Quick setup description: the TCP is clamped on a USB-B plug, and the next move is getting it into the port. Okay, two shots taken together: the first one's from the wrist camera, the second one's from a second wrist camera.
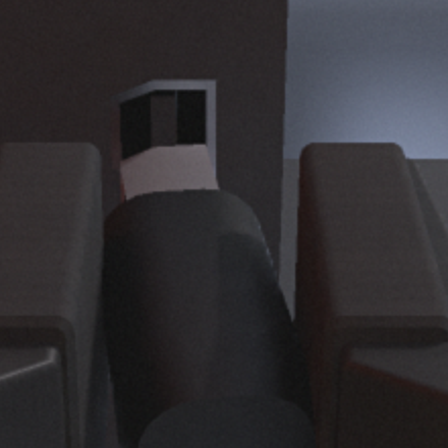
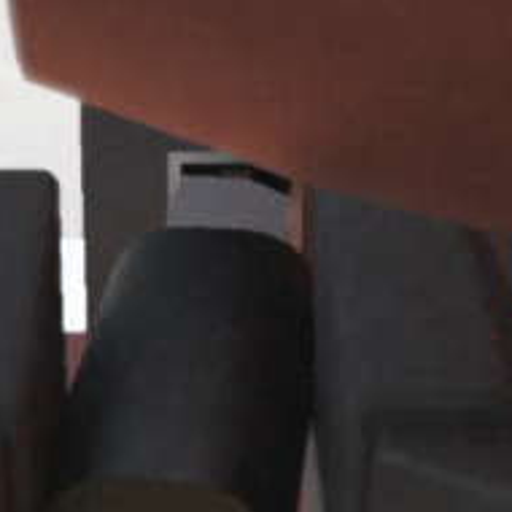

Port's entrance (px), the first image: [163, 132]
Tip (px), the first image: [162, 187]
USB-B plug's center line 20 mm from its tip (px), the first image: [191, 311]
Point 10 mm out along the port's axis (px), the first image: [160, 185]
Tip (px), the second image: [236, 231]
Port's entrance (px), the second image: [235, 217]
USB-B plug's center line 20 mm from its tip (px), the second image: [200, 382]
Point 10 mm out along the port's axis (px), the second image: [238, 282]
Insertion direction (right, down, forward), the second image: [0.00, -0.45, 0.89]
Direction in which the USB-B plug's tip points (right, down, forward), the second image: [0.13, -0.45, 0.88]
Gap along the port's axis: 6.6 mm
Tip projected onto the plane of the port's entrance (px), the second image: [234, 191]
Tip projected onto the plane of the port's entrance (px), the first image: [164, 153]

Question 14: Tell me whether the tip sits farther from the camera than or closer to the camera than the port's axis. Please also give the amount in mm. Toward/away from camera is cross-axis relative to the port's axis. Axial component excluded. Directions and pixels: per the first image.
2.0 mm farther

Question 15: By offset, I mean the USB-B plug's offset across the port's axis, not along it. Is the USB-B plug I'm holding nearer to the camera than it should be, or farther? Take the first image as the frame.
It's farther than it should be.

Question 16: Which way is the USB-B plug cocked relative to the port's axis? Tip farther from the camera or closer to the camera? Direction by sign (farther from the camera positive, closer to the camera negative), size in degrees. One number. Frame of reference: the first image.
0.7

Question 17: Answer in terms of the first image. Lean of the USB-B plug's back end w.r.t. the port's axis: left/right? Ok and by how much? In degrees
7.3° right

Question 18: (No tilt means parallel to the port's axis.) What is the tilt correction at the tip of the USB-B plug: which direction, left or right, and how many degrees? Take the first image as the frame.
Right, 7.3°
